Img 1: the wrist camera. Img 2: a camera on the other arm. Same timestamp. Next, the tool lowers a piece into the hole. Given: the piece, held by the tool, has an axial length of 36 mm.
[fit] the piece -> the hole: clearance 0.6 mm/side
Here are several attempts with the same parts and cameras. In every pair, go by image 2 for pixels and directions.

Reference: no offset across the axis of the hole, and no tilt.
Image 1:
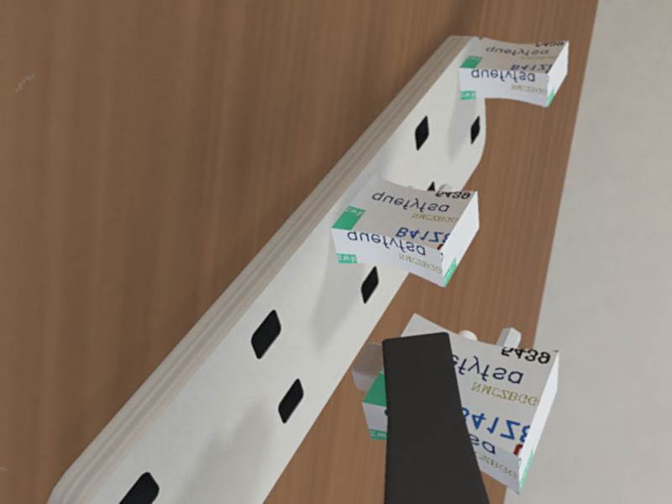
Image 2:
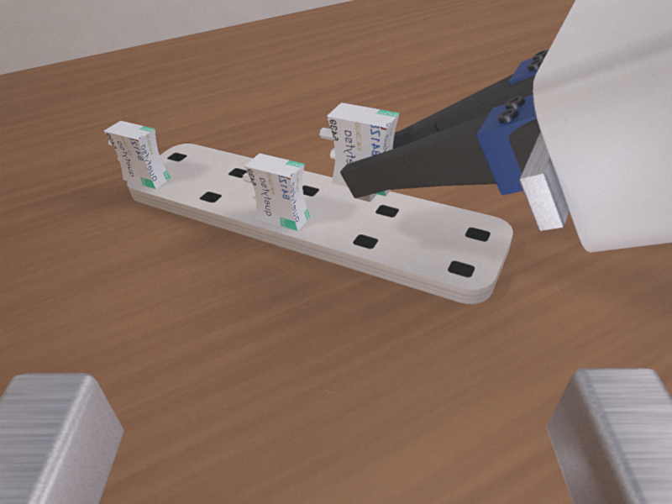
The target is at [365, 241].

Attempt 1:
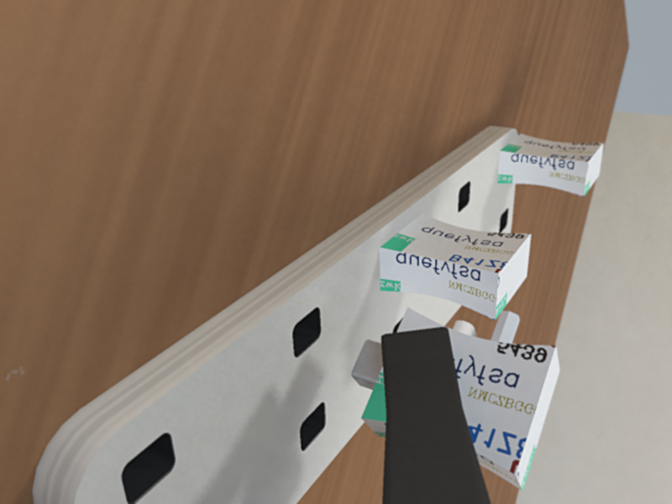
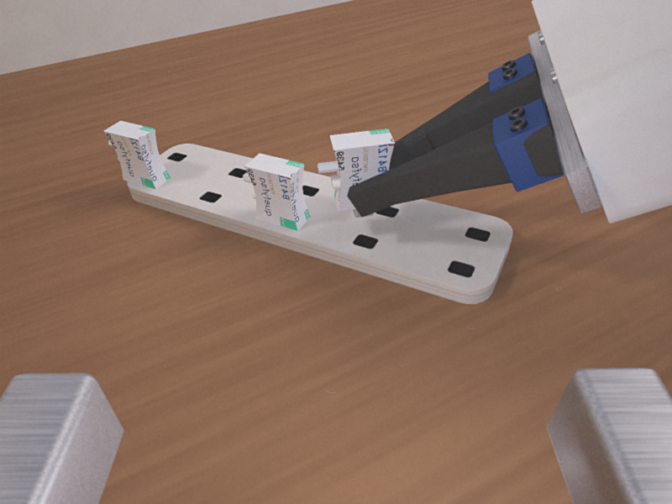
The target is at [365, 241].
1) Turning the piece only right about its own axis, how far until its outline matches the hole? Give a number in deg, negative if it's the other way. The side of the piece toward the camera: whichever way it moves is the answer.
-35

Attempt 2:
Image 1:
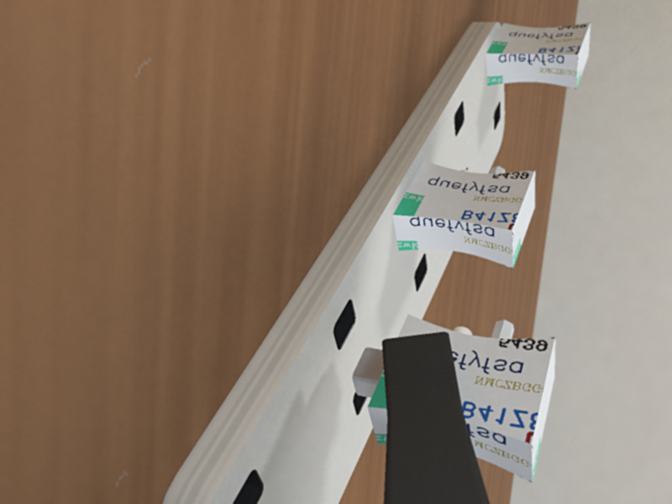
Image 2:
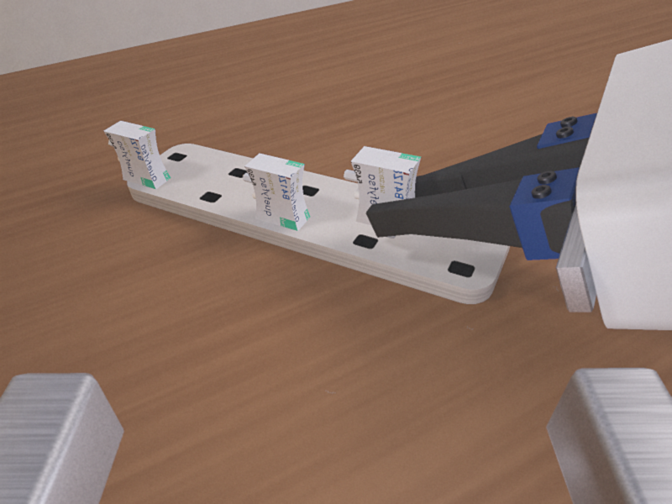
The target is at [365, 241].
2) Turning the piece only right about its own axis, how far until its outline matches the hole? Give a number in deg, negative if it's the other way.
1

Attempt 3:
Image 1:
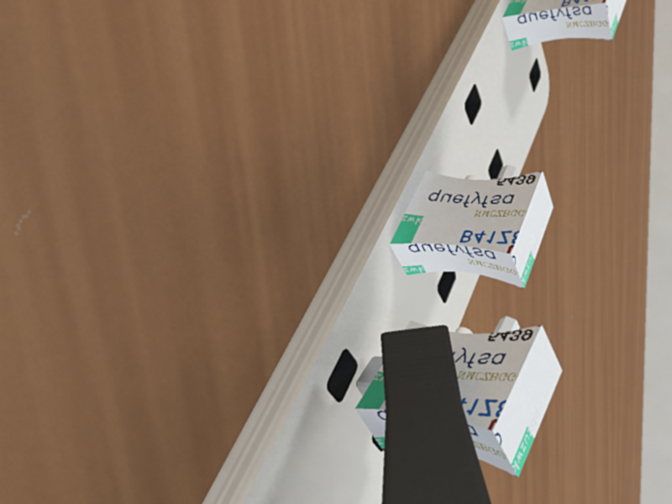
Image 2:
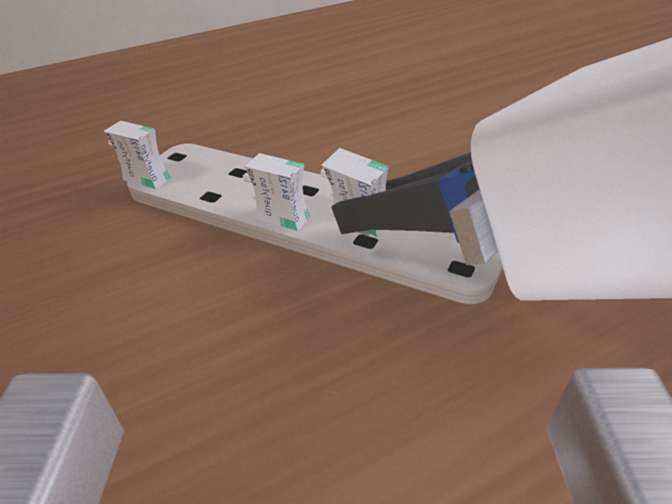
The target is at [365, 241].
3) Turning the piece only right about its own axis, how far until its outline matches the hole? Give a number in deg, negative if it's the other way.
11

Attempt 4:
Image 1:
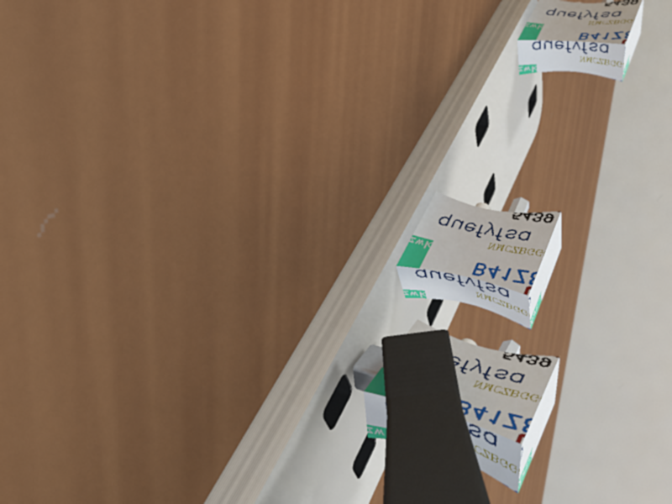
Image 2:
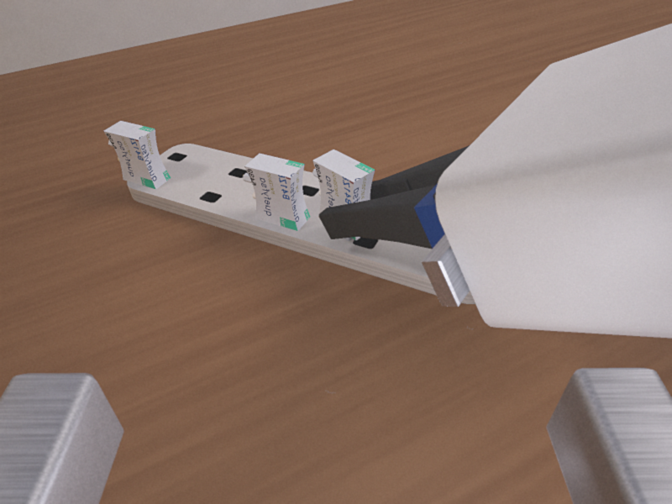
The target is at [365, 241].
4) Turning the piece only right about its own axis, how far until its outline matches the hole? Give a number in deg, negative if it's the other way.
19
